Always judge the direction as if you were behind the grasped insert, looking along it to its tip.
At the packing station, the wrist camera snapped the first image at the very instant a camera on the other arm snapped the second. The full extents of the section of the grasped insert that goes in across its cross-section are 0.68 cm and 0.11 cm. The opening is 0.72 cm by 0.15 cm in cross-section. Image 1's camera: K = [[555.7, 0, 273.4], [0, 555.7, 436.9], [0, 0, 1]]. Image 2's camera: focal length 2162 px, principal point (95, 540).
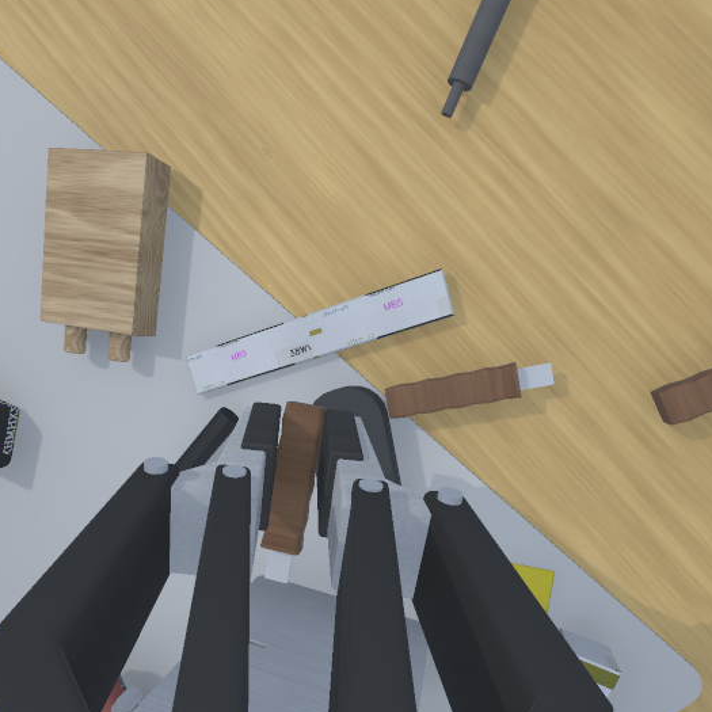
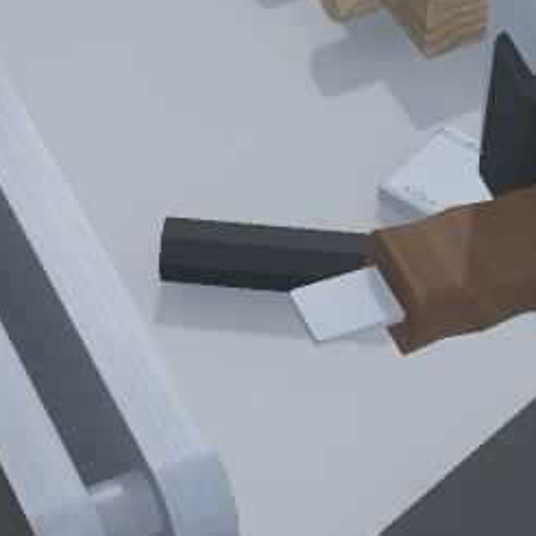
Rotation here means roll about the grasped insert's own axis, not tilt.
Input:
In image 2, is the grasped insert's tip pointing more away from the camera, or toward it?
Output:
Toward
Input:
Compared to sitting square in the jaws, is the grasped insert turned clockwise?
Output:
Yes
